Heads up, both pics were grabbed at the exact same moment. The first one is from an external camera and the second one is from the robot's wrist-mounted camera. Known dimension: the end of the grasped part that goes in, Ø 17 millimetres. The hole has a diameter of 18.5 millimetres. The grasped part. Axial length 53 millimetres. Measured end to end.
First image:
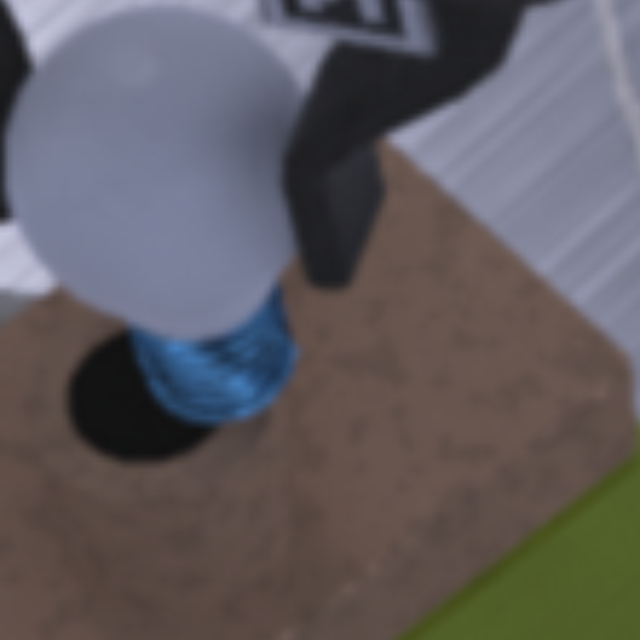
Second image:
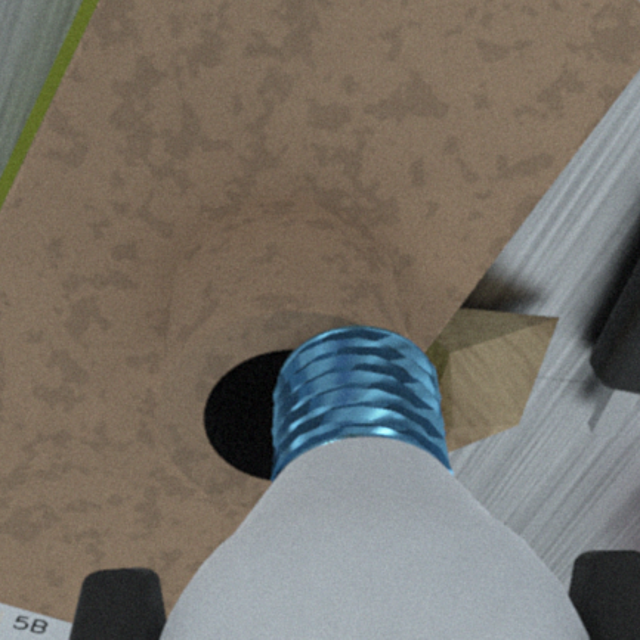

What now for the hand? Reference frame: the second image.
Tilt the grasped part's rear end 3° right, pivoting on its leading end. Shift the grasped part 7 mm left and 5 mm to the far side. Then push it straight in.
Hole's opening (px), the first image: (148, 393)
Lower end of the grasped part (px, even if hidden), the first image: (221, 362)
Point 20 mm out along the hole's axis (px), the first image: (125, 289)
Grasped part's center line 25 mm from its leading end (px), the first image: (183, 230)
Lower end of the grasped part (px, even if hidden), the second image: (356, 386)
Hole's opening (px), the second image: (291, 418)
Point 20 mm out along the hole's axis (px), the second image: (297, 563)
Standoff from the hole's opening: 1 mm
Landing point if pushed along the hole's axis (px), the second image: (355, 377)
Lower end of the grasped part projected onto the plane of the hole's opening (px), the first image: (223, 370)

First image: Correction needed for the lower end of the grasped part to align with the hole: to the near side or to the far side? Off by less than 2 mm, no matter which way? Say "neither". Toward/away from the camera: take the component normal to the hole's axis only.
neither

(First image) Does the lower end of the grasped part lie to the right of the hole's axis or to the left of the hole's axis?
Right

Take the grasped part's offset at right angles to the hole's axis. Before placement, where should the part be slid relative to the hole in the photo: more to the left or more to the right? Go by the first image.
It should be slid more to the left.
